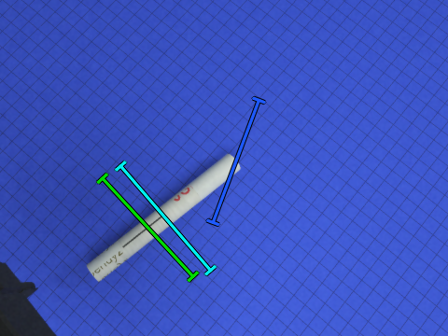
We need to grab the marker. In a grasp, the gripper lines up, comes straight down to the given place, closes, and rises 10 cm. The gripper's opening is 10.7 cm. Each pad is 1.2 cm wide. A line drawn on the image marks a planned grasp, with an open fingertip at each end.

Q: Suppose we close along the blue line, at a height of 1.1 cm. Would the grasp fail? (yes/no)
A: yes
